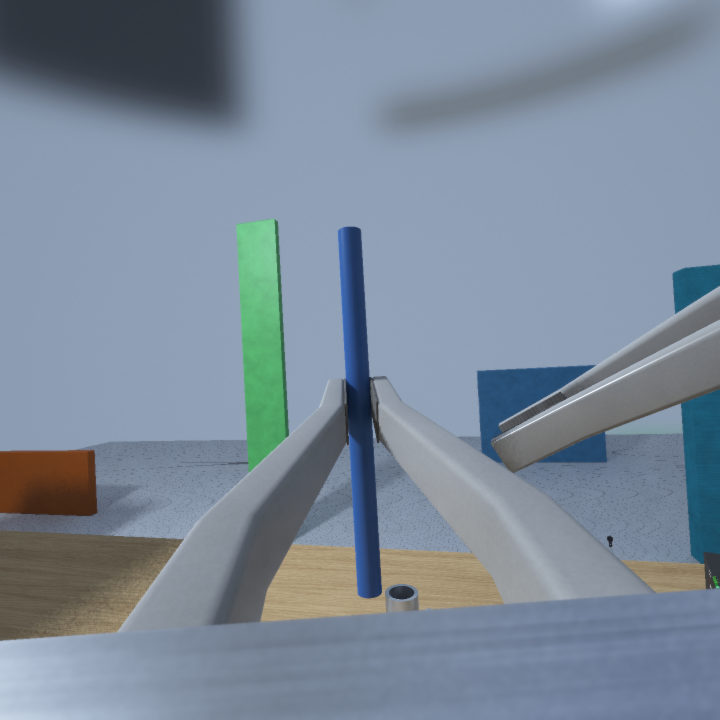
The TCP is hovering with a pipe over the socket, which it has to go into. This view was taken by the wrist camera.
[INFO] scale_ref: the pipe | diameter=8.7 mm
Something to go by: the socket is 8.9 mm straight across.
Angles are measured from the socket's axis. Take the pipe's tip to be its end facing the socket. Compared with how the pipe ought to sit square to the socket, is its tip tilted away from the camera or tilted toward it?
Toward it

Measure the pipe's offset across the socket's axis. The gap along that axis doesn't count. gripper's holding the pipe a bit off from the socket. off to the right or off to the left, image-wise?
to the left

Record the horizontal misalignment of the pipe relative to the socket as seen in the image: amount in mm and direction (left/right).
11.1 mm left

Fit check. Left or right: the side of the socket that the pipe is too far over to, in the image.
Left
